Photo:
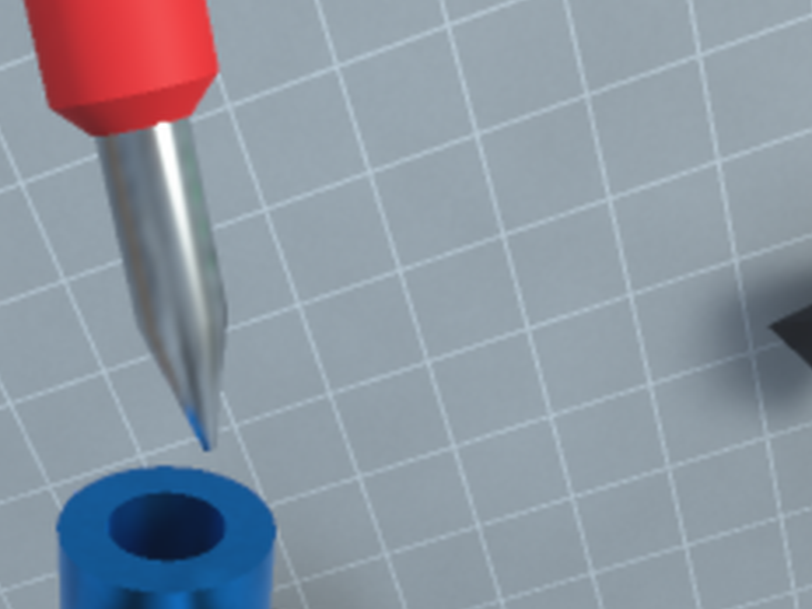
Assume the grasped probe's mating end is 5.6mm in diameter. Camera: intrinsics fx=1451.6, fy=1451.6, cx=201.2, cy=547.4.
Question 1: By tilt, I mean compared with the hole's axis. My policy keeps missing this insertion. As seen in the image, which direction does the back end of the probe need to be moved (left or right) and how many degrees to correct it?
Right, 13 degrees
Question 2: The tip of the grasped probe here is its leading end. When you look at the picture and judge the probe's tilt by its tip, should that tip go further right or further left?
The tip should go further left.
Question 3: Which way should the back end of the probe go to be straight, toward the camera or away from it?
Toward the camera, by 15°.
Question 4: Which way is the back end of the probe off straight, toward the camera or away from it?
Away from the camera, by 15°.
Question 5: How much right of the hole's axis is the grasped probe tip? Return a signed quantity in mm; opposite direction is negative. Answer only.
3
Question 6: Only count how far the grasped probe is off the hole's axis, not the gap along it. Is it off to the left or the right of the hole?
right
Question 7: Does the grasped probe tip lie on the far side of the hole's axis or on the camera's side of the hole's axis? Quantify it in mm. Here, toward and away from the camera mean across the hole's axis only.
Far side, 2 mm
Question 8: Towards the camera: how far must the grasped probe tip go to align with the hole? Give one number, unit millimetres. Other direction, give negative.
2
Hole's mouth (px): (166, 525)
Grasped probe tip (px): (210, 448)
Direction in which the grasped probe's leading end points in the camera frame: [0.20, 0.91, 0.35]
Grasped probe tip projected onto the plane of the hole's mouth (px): (208, 506)
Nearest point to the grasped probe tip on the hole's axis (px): (167, 467)
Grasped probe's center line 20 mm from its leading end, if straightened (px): (220, 134)
